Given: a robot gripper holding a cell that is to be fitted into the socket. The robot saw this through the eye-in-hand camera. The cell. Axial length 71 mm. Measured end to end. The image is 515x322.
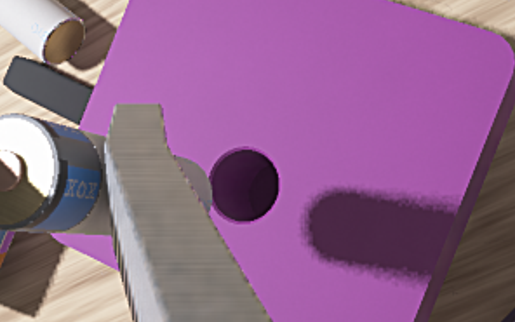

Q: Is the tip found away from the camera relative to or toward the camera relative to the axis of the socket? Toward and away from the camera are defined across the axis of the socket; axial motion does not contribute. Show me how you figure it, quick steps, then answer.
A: Tip at (175, 197), socket at (243, 185)
Gap along the axis ≈ 38.5 mm
Pushed straight in, it lands at (229, 207)
Its miss has a component of 9.6 px away from the camera
Scale that way ≈ 3.11 px/mm
Offset = 9.6 / 3.11 = 3.1 mm
Final answer: away

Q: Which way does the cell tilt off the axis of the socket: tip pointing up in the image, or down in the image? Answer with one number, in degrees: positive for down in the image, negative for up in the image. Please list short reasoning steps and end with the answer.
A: Tip at (175, 197)
50 mm back along its center line: (69, 180)
If it were straight, that would be at (70, 178)
The difference has a component of 2.6 px down in the image
At about 5.02 px/mm, that's 2.6 / 5.02 = 0.5 mm
Its rear end leans asin(0.5 / 50) = 1° that way, so its tip points up in the image
Final answer: -1
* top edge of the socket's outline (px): (251, 149)
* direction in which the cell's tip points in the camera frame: [0.35, 0.12, 0.93]
